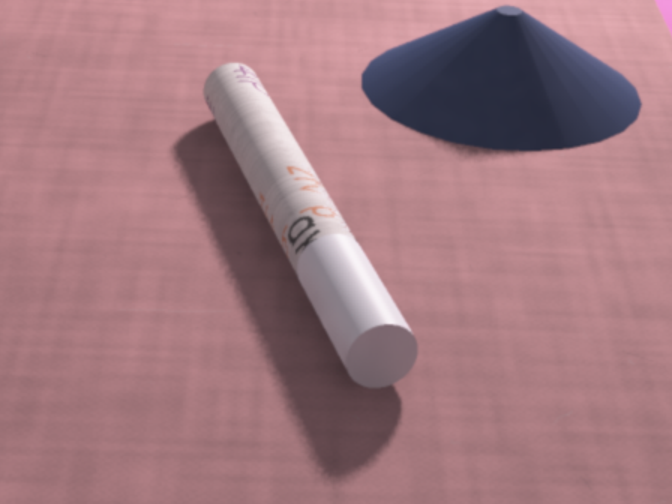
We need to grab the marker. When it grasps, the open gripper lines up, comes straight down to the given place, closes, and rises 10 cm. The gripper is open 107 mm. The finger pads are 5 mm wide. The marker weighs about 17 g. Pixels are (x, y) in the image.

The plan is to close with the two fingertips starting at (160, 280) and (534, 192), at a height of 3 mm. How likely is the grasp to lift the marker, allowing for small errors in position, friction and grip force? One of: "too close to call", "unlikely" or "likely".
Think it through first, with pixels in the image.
Way in: clear.
The fingers overlap it by 13 mm from their tips.
Width at the pads: 16 mm
Once gripped, the pads press on it about 5° from head-on.
Weight: about 17 g
Center of mass: (297, 205), 12 mm horizontally from the middle of where it's gripped
The pads can hold that.
Answer: likely
